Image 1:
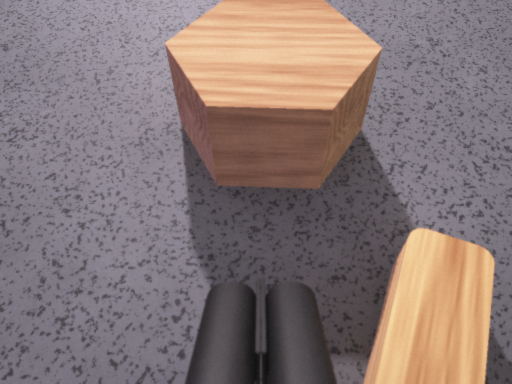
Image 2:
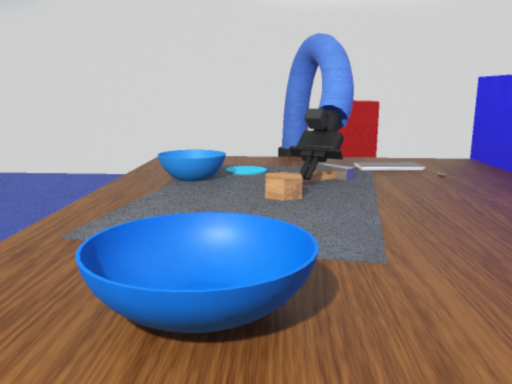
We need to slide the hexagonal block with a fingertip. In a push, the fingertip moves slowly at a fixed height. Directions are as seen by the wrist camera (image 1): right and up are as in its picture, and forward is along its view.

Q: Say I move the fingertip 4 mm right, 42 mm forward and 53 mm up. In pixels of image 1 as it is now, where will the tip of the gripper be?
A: (269, 111)

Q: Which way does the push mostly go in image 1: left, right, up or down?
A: up

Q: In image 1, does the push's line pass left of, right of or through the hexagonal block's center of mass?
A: Through it

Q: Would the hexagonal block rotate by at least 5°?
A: No.
